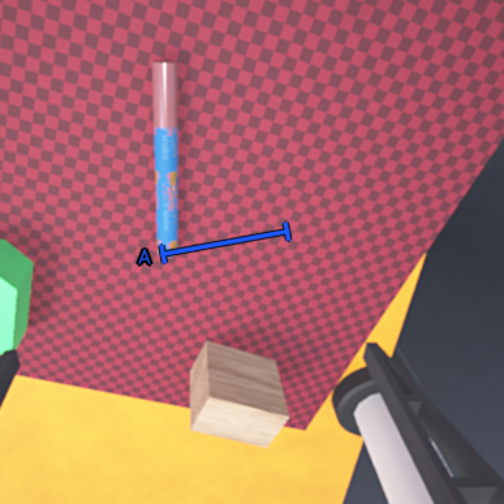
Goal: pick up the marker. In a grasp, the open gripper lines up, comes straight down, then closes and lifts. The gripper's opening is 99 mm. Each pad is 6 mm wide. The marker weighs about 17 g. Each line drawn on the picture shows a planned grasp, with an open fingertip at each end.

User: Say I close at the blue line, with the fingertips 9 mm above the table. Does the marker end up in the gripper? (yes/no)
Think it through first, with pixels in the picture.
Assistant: Open fingertips: (163, 254) and (287, 231)
Way in: a finger hits the marker at (162, 256).
Answer: no
